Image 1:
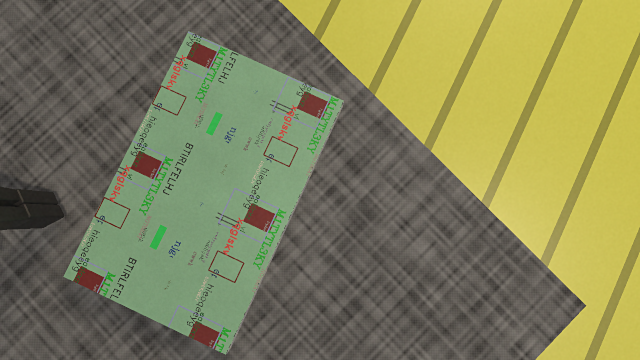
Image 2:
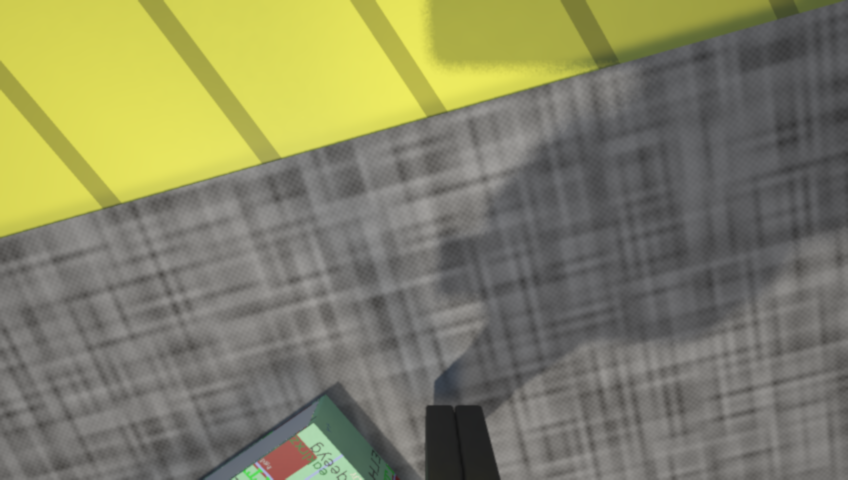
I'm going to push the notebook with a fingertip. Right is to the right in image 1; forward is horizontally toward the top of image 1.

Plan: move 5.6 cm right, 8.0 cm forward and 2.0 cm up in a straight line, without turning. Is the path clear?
Yes.
